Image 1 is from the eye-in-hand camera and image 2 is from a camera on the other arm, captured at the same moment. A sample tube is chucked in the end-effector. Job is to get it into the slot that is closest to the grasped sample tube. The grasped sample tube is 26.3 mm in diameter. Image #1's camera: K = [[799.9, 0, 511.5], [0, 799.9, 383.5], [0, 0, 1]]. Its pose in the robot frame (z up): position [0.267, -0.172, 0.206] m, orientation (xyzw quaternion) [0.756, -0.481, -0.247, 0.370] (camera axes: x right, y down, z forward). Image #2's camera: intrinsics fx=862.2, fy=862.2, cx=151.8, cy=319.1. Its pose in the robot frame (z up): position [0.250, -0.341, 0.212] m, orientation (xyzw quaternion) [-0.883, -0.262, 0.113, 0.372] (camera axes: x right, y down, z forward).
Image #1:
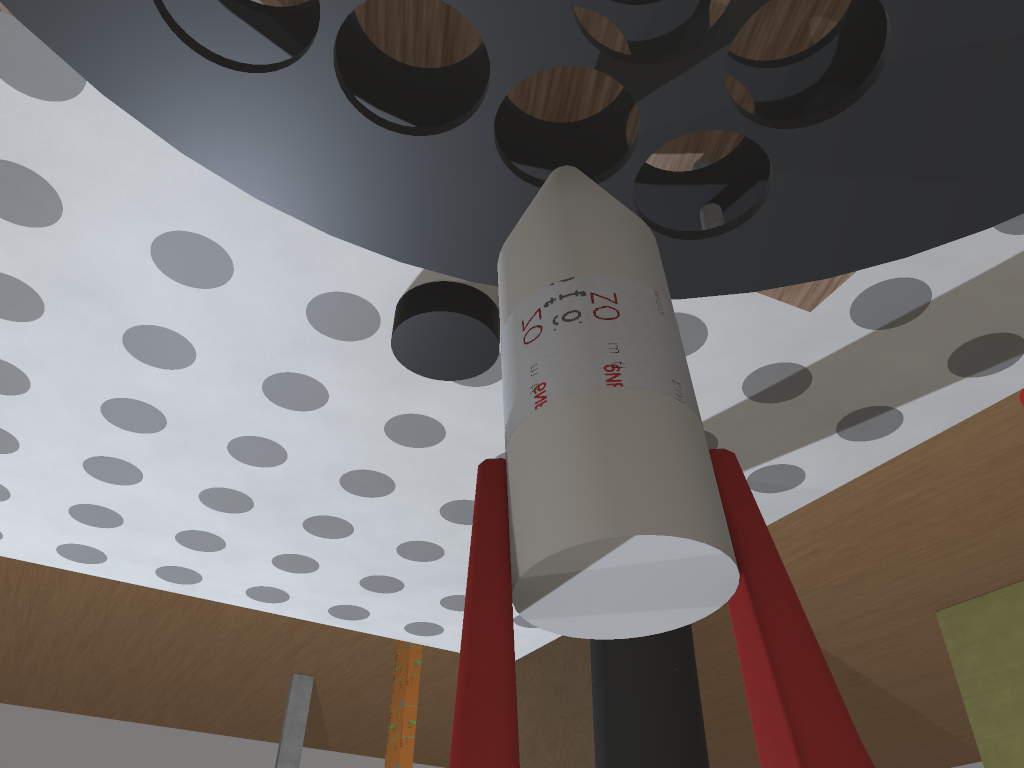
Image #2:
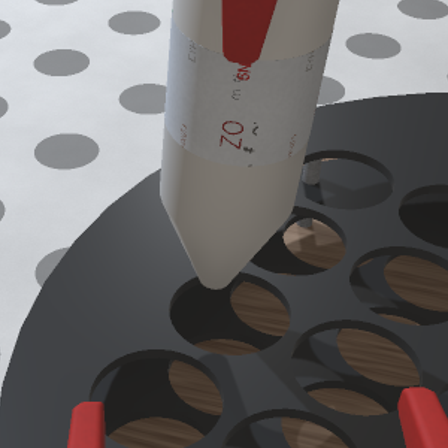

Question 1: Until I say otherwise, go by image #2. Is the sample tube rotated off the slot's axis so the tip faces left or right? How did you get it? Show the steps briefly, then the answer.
Tip at x=214, y=278
50 mm back along its center line: x=244, y=74
If it were straight, that would be at x=227, y=64
The difference has a component of 17.3 px right
At about 5.77 px/mm, that's 17.3 / 5.77 = 3.0 mm
Its rear end leans asin(3.0 / 50) = 3° that way, so its tip points left
Final answer: Left
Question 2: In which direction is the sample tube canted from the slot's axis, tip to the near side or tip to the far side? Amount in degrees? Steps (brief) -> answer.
Tip at x=214, y=278
50 mm back along its center line: x=244, y=74
If it were straight, that would be at x=227, y=64
The difference has a component of 8.6 px to the near side
At about 2.81 px/mm, that's 8.6 / 2.81 = 3.1 mm
Its rear end leans asin(3.1 / 50) = 4° that way, so its tip points to the far side
Final answer: Far side, 4°
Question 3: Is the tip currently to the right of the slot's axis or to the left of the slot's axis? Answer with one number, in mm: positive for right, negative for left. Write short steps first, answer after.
Tip at x=214, y=278, slot at x=229, y=311
Gap along the axis ≈ 9.0 mm
Pushed straight in, it lands at x=212, y=308
Its miss has a component of 17.4 px left
Scale that way ≈ 4.5 px/mm
Offset = 17.4 / 4.5 = 3.9 mm
Final answer: -3.9
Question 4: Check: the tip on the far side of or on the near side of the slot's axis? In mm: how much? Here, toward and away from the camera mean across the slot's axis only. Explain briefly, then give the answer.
Image #2: tip at x=214, y=278, slot at x=229, y=311
Image #1: tip at x=565, y=181, slot at x=566, y=133
Let g be the gap along the axis, d the offset away from image #2's camera, and s the offset to the right in image #2
s ≈ -3.9 mm
In image #2 it looks 6.7 mm out along the axis: 0.73 g + 0.69 d + 0.01 s = 6.7
In image #1 it looks -0.5 mm across the axis (right is positive): -1.0 d + 0.05 s = -0.5
Solving: g = 8.9 mm, d = 0.3 mm
Final answer: Far side, 0.3 mm
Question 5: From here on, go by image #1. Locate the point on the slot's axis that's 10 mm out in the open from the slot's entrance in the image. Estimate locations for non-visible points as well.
x=567, y=167
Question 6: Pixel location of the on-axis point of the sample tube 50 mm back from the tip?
x=595, y=389
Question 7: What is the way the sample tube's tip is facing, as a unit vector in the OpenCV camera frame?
[-0.04, -0.76, 0.65]
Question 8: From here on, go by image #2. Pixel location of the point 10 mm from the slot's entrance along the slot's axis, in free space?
x=232, y=277
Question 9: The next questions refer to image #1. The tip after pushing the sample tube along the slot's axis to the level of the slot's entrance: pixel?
x=564, y=150
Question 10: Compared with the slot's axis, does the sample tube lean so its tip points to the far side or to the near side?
Far side
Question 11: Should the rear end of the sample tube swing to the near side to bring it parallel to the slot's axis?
No
